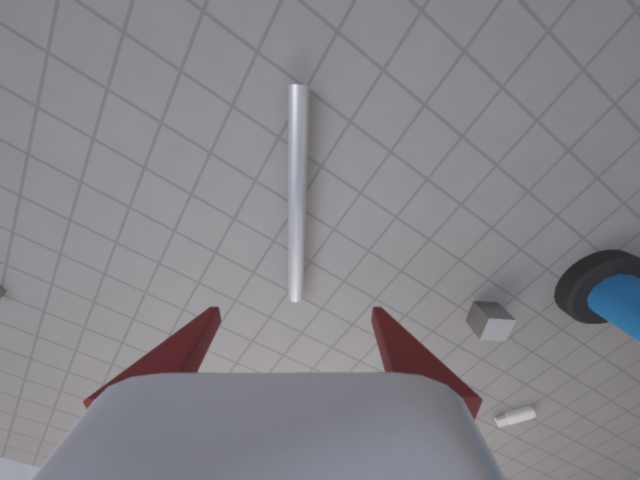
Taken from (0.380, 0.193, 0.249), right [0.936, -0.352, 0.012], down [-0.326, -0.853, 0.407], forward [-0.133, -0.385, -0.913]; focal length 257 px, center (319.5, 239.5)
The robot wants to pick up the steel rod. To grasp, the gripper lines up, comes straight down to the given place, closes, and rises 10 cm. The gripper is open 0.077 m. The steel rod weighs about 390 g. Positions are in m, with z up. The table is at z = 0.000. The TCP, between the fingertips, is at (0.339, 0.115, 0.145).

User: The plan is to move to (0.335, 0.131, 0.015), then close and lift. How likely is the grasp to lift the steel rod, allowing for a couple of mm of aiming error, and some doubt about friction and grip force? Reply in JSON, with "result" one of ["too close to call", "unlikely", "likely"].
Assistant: {"result": "unlikely"}

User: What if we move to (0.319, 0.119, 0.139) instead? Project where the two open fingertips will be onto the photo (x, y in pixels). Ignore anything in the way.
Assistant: (186, 312) and (330, 312)

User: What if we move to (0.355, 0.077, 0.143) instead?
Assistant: (279, 354) and (415, 353)

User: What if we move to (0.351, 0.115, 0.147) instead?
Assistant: (239, 310) and (395, 309)

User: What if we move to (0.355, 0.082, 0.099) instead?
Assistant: (286, 298) and (393, 298)

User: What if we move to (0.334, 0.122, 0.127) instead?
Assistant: (216, 287) and (353, 287)

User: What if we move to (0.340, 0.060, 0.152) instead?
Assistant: (266, 394) and (402, 393)

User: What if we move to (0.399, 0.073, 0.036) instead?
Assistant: (341, 250) and (423, 250)

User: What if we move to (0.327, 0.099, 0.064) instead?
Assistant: (250, 266) and (343, 267)
